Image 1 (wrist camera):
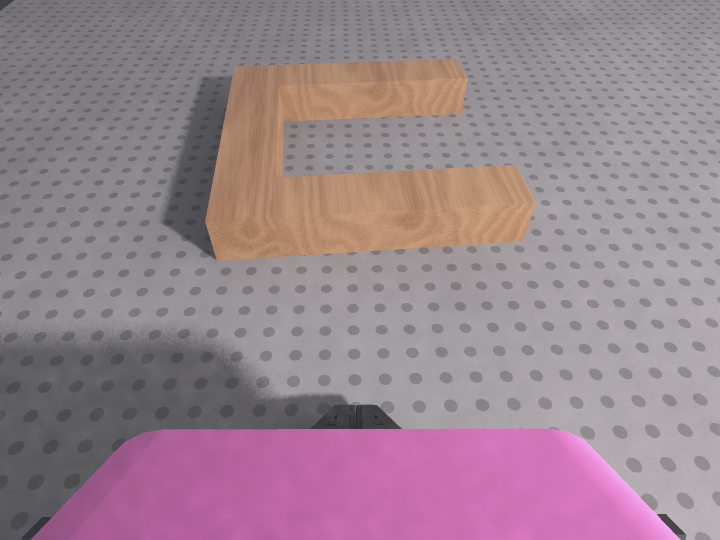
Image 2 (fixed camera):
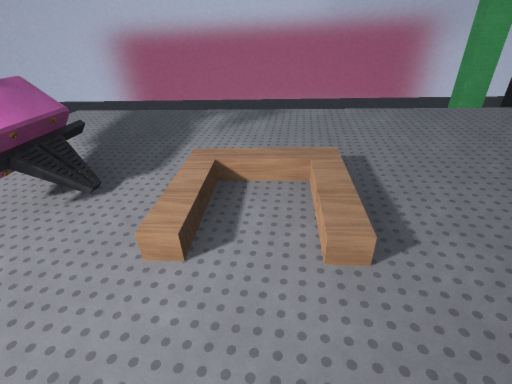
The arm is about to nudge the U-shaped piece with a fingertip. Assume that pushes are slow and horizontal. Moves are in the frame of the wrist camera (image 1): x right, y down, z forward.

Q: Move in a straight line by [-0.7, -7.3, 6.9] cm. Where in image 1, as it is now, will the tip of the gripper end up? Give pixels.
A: [339, 189]

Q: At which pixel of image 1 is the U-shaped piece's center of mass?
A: [333, 142]

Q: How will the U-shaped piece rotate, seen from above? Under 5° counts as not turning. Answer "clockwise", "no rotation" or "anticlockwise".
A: no rotation
